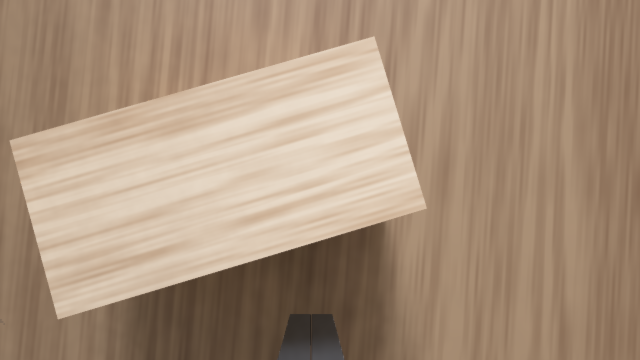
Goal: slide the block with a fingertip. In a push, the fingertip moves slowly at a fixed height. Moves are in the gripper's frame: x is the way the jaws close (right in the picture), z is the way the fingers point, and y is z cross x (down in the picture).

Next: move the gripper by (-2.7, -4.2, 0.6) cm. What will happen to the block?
It slides, and turns clockwise by about 25° (seen from above).
